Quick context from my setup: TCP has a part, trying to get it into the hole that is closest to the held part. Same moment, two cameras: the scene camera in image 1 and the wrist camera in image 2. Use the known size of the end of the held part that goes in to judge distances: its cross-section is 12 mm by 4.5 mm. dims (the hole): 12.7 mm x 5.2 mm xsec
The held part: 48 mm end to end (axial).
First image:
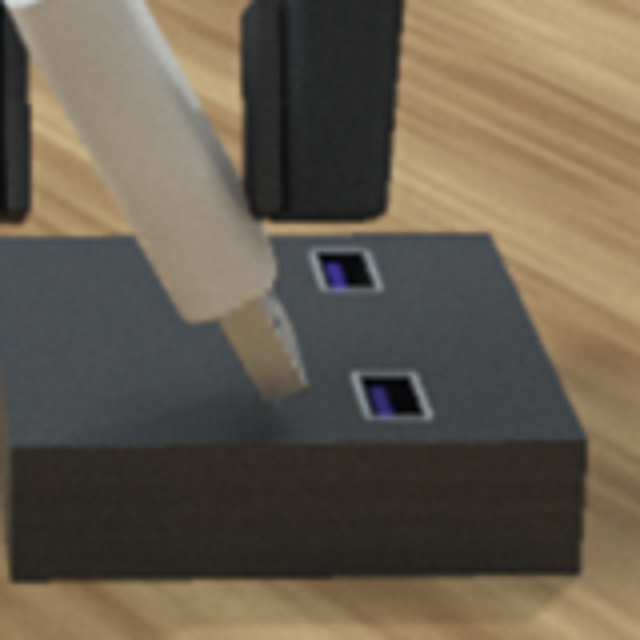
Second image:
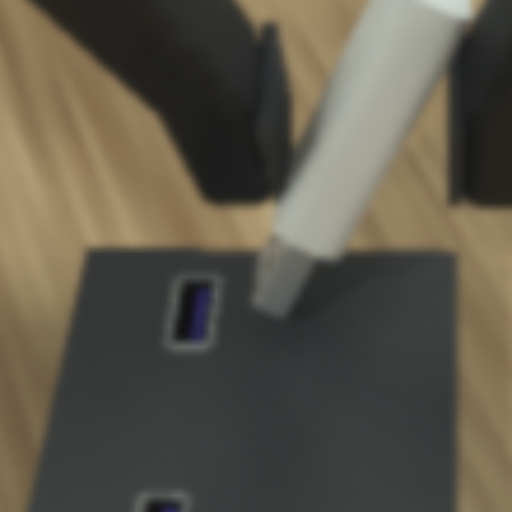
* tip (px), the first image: (279, 366)
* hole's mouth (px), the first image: (391, 396)
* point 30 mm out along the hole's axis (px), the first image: (403, 87)
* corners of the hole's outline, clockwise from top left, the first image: (356, 374), (409, 373), (427, 418), (372, 419)
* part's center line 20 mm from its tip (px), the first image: (186, 202)
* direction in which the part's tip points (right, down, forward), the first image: [0.44, 0.69, 0.57]
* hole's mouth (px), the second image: (193, 311)
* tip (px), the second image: (270, 288)
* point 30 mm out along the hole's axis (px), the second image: (160, 138)
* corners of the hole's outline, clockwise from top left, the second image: (180, 279), (216, 279), (207, 345), (169, 345)
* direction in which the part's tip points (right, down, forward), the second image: [-0.47, 0.66, 0.58]
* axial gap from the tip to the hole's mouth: 3.5 mm
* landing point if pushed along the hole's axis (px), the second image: (272, 306)
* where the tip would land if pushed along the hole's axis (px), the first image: (278, 401)
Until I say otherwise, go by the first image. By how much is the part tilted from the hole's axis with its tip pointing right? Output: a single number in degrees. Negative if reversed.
26
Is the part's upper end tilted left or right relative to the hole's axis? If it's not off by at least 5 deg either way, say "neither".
left
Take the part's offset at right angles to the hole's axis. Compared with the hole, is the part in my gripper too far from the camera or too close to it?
It's too close to the camera.
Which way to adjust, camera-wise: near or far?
Far.
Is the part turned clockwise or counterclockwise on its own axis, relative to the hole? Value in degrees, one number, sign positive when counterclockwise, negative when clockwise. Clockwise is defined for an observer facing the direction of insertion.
0
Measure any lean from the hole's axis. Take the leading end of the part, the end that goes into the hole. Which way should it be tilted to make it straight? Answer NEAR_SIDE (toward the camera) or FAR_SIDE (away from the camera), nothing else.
NEAR_SIDE
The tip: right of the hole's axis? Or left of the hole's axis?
left
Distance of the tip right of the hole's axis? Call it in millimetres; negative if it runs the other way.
-10.7
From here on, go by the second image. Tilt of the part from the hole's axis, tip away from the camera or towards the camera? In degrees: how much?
6 deg towards
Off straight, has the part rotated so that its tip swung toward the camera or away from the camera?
Toward the camera
